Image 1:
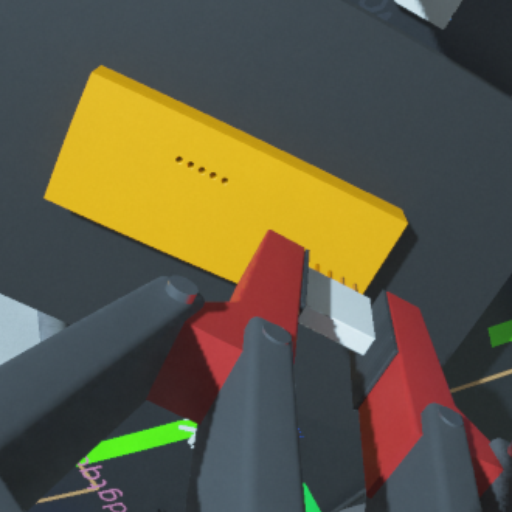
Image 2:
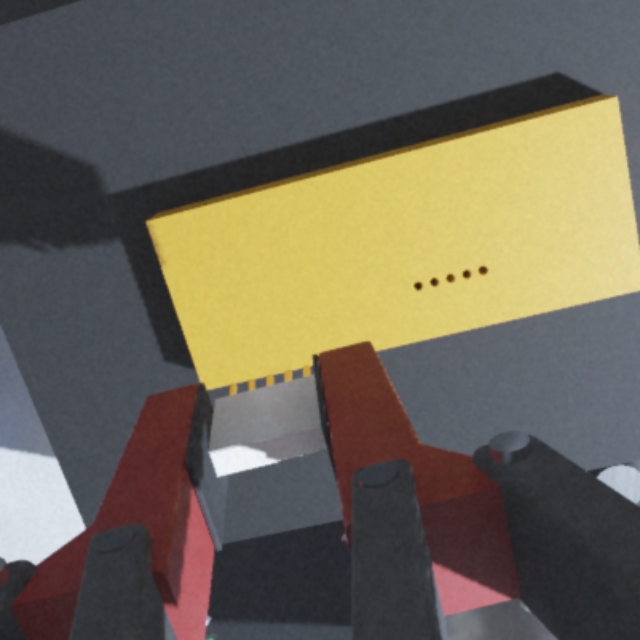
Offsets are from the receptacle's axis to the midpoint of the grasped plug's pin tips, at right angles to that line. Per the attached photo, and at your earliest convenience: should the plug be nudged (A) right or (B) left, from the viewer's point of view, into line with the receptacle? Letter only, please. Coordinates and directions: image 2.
A
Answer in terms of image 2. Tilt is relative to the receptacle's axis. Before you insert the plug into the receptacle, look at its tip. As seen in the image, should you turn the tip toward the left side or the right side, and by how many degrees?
The right side, 7 degrees
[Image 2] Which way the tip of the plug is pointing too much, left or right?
It points too much to the left.
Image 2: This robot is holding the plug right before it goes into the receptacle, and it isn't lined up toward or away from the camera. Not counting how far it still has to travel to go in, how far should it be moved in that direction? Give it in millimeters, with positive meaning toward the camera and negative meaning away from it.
+12.6 mm
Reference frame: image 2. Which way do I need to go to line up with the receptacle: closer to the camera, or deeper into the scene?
Closer to the camera.
